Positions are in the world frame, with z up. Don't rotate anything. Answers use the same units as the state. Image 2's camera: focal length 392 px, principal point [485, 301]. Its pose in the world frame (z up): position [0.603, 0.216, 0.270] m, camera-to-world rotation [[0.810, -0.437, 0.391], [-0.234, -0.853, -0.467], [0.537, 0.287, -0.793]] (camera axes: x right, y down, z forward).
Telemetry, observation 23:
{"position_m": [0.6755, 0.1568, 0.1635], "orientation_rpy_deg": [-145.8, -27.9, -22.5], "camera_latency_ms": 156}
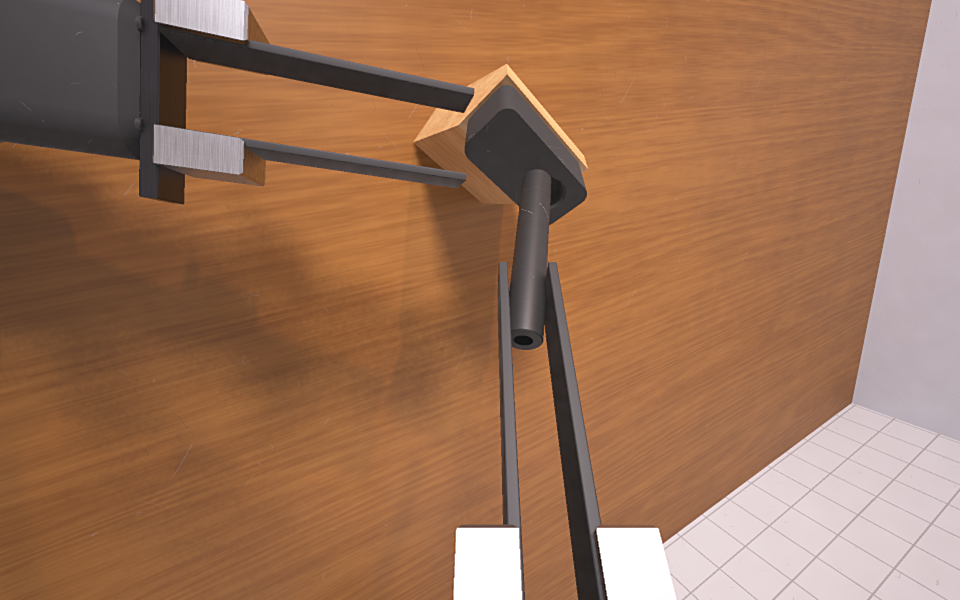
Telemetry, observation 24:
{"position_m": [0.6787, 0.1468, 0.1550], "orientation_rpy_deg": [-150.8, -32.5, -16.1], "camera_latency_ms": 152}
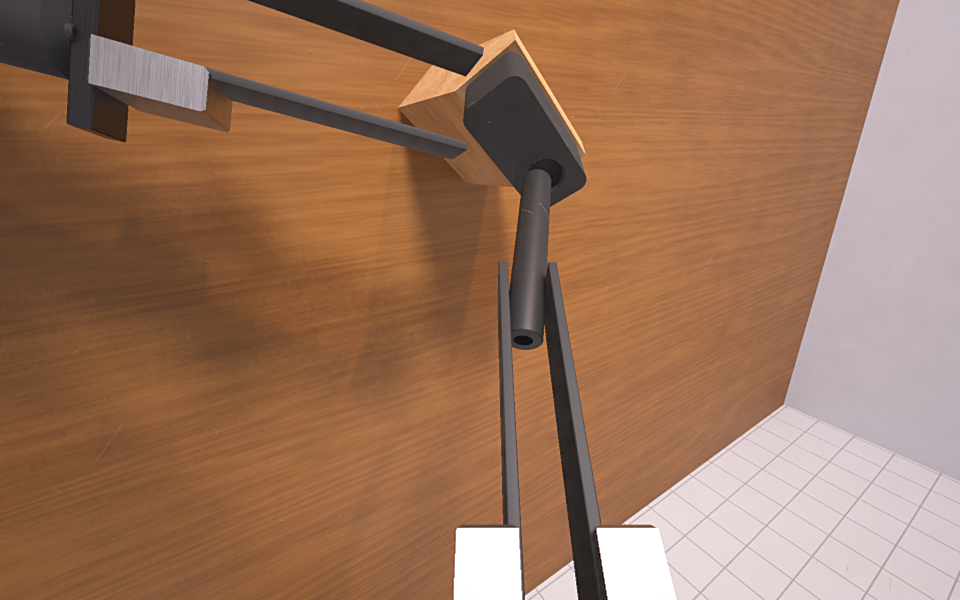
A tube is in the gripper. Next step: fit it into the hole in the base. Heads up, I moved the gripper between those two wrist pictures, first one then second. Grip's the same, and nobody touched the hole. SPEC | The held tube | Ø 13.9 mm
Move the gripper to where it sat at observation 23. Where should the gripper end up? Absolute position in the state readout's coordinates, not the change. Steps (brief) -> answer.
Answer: Now at [0.6787, 0.1468, 0.1550]
Move by [-0.0032, 0.0100, 0.0085]
x: 0.6787 - 0.0032 = 0.6755
y: 0.1468 + 0.0100 = 0.1568
z: 0.1550 + 0.0085 = 0.1635
So: [0.6755, 0.1568, 0.1635]
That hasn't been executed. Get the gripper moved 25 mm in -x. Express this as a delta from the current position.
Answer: [-0.0250, 0.0000, 0.0000]
